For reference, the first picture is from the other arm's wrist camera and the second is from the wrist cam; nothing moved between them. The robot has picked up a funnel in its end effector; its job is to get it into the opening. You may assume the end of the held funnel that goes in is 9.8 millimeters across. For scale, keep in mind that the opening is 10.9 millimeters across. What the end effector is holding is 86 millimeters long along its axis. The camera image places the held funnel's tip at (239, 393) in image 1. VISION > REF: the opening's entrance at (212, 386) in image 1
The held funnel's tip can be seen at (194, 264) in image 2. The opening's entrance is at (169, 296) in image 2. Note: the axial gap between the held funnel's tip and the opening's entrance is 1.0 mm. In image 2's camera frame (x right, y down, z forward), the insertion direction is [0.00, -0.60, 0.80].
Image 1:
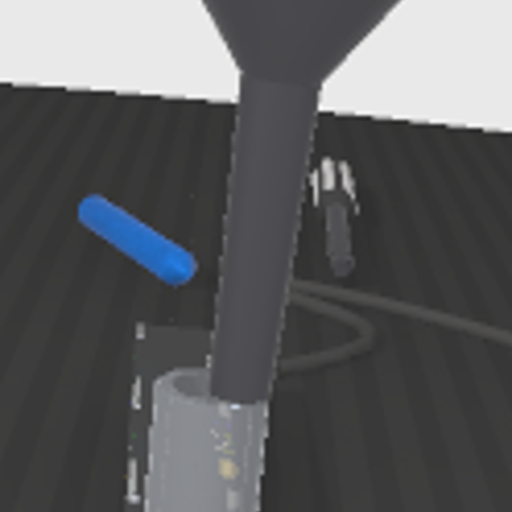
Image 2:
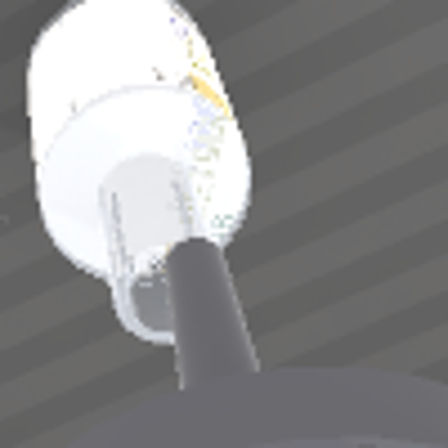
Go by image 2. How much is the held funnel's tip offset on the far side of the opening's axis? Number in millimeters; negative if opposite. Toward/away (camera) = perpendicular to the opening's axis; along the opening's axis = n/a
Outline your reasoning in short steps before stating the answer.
Image 2: leading end at (194, 264), opening at (169, 296)
Image 1: leading end at (239, 393), opening at (212, 386)
Let g be the gap along the axis, d the offset away from image 2's camera, and s the offset to the right in image 2
s ≈ 4.2 mm
In image 2 it looks -3.2 mm out along the axis: 0.5 g + 0.86 d - 0.02 s = -3.2
In image 1 it looks -0.6 mm out along the axis: 0.95 g + 0.06 d - 0.31 s = -0.6
Solving: g = 1.0 mm, d = -4.2 mm
=> -4.2
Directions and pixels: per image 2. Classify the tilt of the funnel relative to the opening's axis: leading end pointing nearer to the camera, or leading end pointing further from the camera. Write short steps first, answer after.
If it were straight, the funnel would be seen about 29° from end-on
It's seen about 28° from end-on
Its tail end leans 29 - 28 = 1° nearer to the camera, so its leading end points further from the camera
=> Further
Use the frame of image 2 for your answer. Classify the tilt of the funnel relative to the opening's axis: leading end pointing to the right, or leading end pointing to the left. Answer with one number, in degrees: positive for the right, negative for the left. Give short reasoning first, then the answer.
Leading end at (194, 264)
30 mm back along its center line: (221, 384)
If it were straight, that would be at (228, 388)
The difference has a component of 5.8 px to the left
At about 8.86 px/mm, that's 5.8 / 8.86 = 0.7 mm
Its tail end leans asin(0.7 / 30) = 1° that way, so its leading end points to the right
=> +1
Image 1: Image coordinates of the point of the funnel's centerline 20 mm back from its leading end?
(259, 240)
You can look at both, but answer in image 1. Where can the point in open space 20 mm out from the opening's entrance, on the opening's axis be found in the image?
(227, 236)
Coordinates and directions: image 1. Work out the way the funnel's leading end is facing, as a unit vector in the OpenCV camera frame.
[-0.12, 0.92, 0.37]
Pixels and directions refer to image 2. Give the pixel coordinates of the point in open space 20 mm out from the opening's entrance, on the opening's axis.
(188, 376)
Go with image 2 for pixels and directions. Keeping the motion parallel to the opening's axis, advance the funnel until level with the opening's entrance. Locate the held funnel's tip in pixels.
(193, 261)
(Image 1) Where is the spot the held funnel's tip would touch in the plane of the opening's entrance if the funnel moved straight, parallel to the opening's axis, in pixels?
(238, 401)
